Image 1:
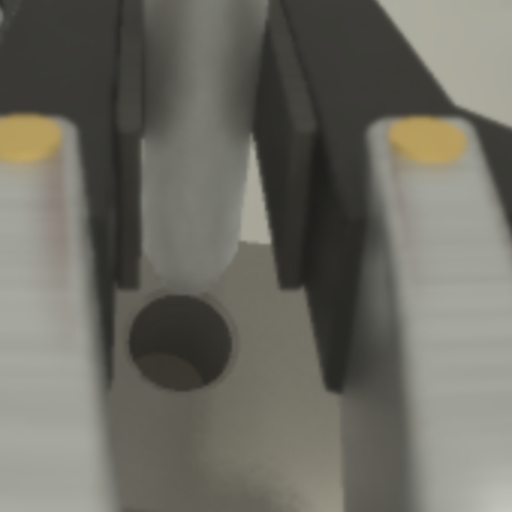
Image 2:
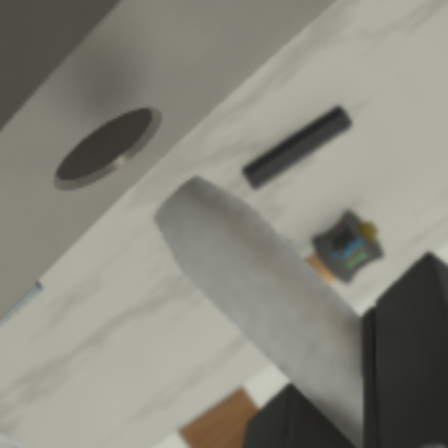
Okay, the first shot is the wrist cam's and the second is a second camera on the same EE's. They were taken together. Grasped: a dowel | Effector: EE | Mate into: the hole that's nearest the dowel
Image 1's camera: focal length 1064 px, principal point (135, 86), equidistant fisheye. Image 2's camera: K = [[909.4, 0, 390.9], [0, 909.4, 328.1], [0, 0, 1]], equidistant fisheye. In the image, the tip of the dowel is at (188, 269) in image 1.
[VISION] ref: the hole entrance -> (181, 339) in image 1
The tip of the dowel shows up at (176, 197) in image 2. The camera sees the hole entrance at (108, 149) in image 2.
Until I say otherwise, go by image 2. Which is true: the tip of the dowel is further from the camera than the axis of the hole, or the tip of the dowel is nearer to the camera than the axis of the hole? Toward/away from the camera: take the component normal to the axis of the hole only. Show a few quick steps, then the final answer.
Image 2: leading end at (176, 197), hole at (108, 149)
Image 1: leading end at (188, 269), hole at (181, 339)
Let g be the gap along the axis, d the offset away from image 2's camera, and s the offset to the right in image 2
s ≈ 2.9 mm
In image 2 it looks 8.1 mm out along the axis: 0.94 g + 0.35 d - 0.01 s = 8.1
In image 1 it looks 7.2 mm out along the axis: 0.37 g + 0.91 d + 0.2 s = 7.2
Solving: g = 7.0 mm, d = 4.4 mm
Answer: further

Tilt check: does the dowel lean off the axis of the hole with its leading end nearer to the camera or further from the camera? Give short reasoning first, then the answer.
If it were straight, the dowel would be seen about 74° from end-on
It's seen about 80° from end-on
Its tail end leans 80 - 74 = 6° further from the camera, so its leading end points nearer to the camera
Answer: nearer

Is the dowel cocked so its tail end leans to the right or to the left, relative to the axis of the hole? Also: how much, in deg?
9° right

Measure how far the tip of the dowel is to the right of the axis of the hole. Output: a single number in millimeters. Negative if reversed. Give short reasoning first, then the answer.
Leading end at (176, 197), hole at (108, 149)
Gap along the axis ≈ 7.0 mm
Pushed straight in, it lands at (139, 145)
Its miss has a component of 28.3 px to the right
Scale that way ≈ 9.8 px/mm
Offset = 28.3 / 9.8 = 2.9 mm
Answer: 2.9

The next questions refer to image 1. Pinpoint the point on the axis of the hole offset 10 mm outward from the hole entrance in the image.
(193, 305)

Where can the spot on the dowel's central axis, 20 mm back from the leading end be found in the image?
(196, 150)

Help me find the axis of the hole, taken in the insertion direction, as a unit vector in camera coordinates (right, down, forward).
[-0.09, 0.56, 0.83]

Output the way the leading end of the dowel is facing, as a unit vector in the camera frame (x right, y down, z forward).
[0.00, 0.68, 0.73]

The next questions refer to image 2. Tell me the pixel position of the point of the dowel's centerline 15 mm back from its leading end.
(277, 301)

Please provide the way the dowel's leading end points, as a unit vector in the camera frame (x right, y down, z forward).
[-0.70, -0.71, -0.09]

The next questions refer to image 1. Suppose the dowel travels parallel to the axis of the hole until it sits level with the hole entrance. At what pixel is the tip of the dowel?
(180, 295)

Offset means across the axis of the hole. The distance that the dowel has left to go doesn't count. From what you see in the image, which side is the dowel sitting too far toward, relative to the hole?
The left

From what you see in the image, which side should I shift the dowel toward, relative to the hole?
The right

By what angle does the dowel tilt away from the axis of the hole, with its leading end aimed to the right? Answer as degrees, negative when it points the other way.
8

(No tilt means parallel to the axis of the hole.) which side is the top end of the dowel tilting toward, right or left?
left
